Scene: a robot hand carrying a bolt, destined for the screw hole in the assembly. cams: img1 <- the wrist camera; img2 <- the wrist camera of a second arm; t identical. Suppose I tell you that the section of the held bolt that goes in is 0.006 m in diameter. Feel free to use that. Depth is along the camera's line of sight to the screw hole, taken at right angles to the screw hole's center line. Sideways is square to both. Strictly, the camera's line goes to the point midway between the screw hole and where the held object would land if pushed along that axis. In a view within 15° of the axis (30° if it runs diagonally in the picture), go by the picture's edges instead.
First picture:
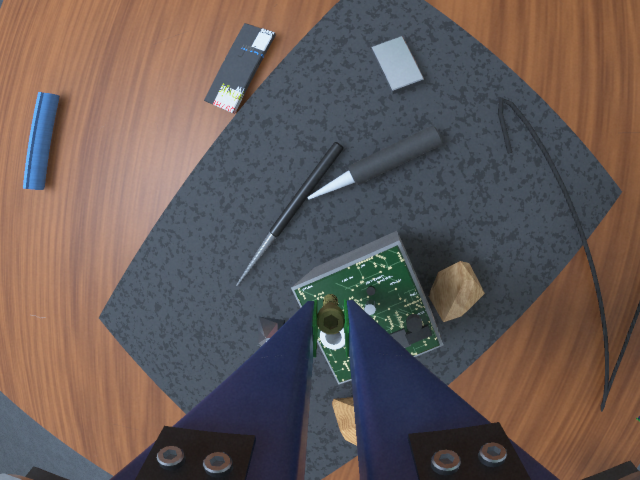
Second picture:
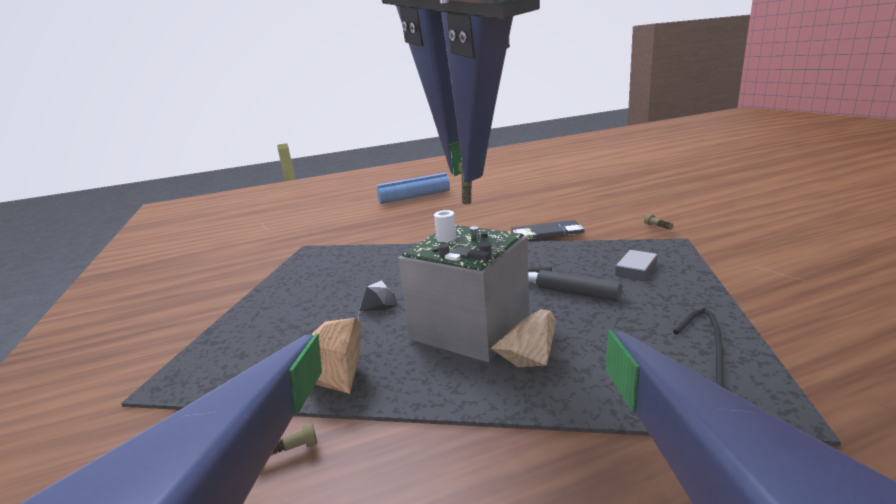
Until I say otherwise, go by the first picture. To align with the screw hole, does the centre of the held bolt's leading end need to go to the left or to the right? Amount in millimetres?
Right, 7.6 mm
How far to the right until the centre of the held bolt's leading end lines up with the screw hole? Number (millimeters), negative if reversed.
+7.6
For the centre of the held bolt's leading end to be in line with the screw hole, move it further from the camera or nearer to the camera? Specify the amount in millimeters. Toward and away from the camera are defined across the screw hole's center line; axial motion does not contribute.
Further, 14.3 mm
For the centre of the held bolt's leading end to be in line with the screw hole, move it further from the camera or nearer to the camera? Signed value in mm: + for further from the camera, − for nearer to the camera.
+14.3
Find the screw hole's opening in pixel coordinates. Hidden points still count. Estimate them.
(333, 337)
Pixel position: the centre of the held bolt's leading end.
(330, 300)
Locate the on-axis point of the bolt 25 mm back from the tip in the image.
(330, 322)
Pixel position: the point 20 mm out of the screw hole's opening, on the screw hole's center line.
(324, 356)
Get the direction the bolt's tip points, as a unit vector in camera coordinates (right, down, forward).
[0.02, -0.12, 0.99]
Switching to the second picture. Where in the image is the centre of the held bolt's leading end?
(466, 202)
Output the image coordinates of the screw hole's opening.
(444, 213)
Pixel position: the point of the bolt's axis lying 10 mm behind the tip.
(466, 186)
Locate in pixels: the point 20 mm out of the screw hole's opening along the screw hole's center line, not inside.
(440, 179)
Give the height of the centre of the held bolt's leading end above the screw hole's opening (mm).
2.3 mm
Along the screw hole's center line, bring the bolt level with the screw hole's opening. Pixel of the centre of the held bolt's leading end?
(466, 206)
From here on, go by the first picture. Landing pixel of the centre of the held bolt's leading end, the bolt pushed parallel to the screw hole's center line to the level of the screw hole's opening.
(331, 299)
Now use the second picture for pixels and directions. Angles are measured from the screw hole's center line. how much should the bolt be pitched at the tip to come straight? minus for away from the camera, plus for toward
+8°
